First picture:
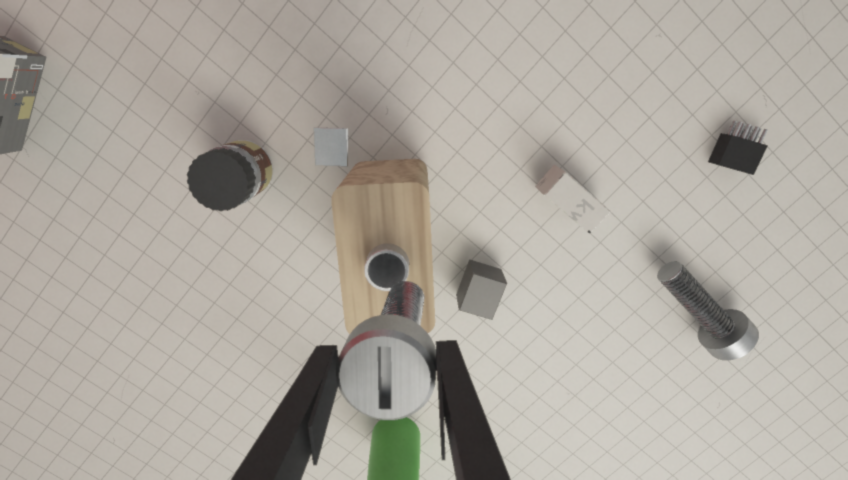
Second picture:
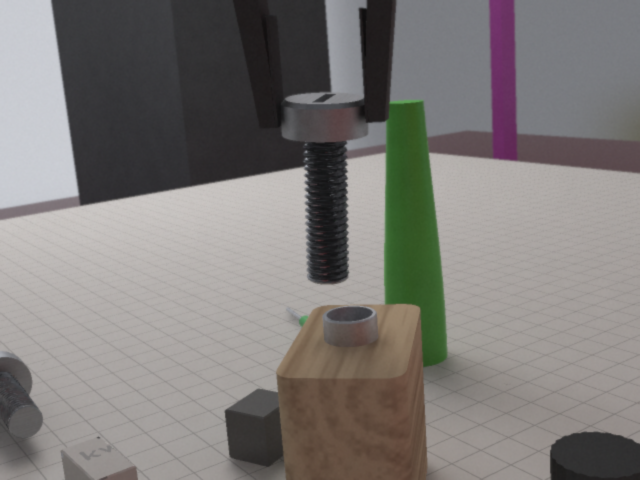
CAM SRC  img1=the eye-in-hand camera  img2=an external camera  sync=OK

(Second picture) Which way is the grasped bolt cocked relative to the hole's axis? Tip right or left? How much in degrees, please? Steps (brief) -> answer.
Tip at (328, 277)
50 mm back along its center line: (325, 144)
If it were straight, that would be at (318, 143)
The difference has a component of 7.2 px right
At about 2.82 px/mm, that's 7.2 / 2.82 = 2.6 mm
Its back end leans asin(2.6 / 50) = 3° that way, so its tip points left
Answer: Left, 3 degrees

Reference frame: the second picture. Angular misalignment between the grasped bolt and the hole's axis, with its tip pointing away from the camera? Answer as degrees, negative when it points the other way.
4

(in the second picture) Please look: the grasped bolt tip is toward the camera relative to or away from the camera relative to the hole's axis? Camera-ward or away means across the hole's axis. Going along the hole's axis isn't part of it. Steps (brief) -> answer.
The second picture: tip at (328, 277), hole at (349, 313)
The first picture: tip at (406, 297), hole at (386, 270)
Let g be the gap along the axis, d the offset away from the second picture's camera, and s the offset to the right in the second picture
s ≈ -7.0 mm
In the second picture it looks 13.8 mm out along the axis: 0.95 g + 0.32 d = 13.8
In the first picture it looks 9.7 mm out along the axis: 0.37 g + 0.84 d + 0.38 s = 9.7
Solving: g = 11.2 mm, d = 9.8 mm
Answer: Away
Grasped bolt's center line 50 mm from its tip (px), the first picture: (391, 352)
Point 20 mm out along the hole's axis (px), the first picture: (383, 289)
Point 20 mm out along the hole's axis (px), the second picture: (346, 260)
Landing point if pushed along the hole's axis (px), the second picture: (330, 306)
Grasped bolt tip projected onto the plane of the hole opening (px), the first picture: (406, 286)

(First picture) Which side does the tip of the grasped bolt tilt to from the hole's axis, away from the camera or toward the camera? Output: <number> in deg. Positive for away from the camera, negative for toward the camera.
3

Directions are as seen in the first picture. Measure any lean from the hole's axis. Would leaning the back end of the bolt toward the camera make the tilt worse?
Yes
